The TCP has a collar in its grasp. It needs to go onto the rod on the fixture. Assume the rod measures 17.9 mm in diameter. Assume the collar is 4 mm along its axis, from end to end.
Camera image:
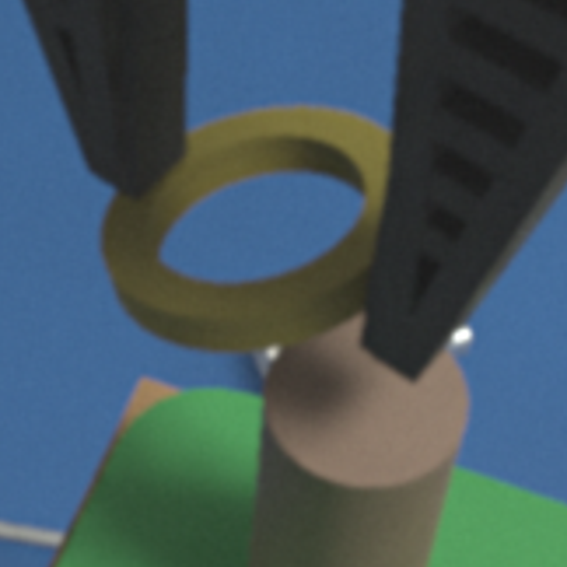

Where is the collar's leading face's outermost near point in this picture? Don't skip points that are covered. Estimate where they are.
(238, 355)
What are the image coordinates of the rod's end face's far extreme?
(373, 311)
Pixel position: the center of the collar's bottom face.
(265, 243)
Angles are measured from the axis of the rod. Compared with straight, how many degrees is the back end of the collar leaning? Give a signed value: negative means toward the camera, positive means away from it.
+12°
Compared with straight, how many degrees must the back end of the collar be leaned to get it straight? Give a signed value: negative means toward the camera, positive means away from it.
-12°
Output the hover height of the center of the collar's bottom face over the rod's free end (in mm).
12 mm
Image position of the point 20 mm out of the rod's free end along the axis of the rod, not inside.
(388, 263)
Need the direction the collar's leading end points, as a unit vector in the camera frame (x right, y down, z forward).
[0.24, 0.74, 0.63]
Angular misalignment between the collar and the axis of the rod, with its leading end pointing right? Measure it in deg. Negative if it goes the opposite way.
16
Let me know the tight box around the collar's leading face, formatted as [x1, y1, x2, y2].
[112, 143, 422, 356]
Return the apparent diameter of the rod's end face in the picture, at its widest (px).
206 px
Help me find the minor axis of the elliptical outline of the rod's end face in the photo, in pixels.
174 px
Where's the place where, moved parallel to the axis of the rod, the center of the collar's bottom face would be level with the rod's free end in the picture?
(260, 320)
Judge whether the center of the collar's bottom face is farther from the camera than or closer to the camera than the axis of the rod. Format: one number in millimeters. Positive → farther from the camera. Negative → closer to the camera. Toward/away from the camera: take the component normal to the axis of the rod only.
6
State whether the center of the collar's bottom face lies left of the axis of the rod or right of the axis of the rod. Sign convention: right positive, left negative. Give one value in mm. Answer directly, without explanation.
-10
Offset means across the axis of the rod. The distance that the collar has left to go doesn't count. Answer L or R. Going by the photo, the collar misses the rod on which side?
L
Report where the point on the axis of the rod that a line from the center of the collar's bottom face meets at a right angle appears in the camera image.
(378, 321)
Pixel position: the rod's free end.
(365, 396)
